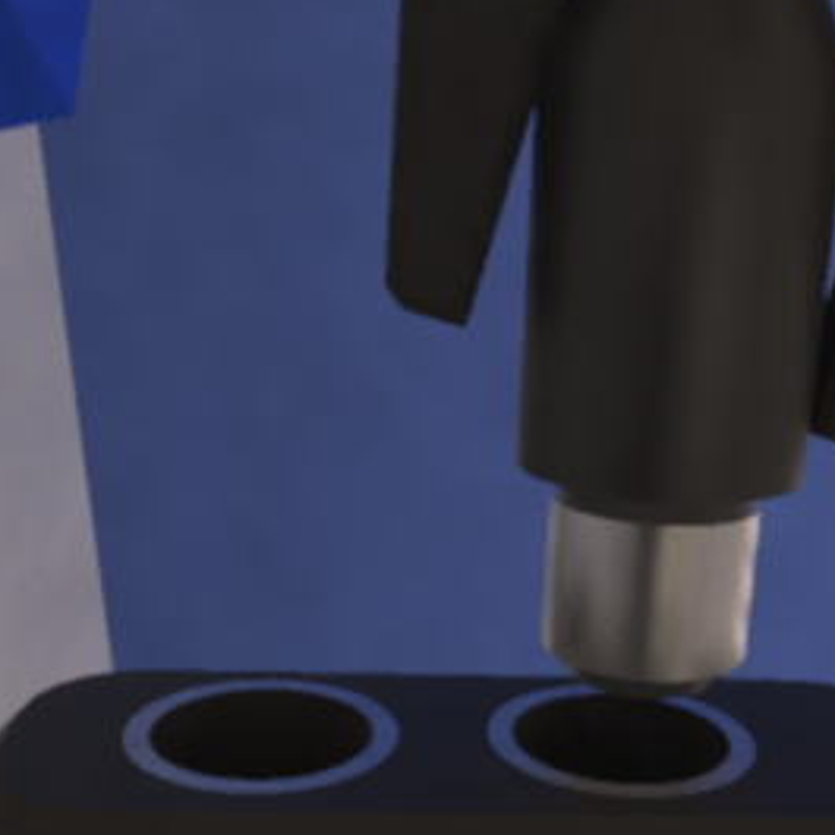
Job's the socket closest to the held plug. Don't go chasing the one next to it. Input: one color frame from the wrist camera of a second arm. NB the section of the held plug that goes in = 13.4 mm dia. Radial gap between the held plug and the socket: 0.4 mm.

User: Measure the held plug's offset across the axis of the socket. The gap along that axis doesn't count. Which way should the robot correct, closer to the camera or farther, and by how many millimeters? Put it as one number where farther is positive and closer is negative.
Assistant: -4.2 mm
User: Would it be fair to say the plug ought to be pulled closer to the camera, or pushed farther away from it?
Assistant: pulled
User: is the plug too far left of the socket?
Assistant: no
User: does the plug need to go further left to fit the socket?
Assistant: yes
